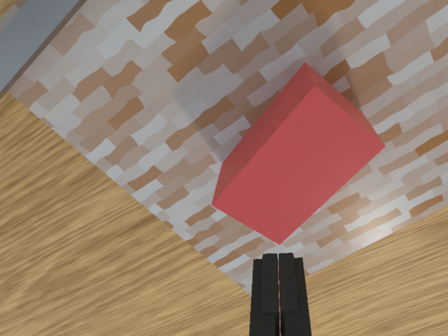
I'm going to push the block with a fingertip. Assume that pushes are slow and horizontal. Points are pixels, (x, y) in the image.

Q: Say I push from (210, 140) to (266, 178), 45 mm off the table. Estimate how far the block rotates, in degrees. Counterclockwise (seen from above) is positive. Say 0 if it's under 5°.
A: 25
